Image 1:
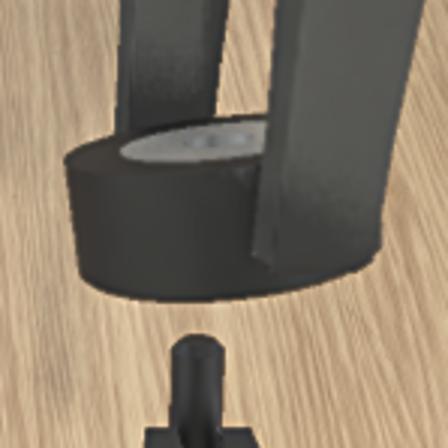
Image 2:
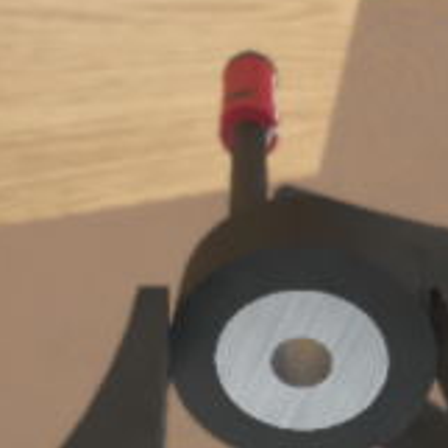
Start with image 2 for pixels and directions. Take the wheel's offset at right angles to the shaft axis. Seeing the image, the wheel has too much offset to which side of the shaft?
The right
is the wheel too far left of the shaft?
no
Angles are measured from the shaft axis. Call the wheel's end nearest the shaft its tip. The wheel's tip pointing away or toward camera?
toward
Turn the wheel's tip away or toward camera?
away
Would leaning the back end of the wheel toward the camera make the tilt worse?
No
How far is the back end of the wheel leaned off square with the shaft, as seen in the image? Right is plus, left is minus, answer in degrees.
-4.1°
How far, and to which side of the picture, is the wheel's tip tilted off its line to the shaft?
4.1° to the right
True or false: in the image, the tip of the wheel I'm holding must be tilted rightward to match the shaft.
False
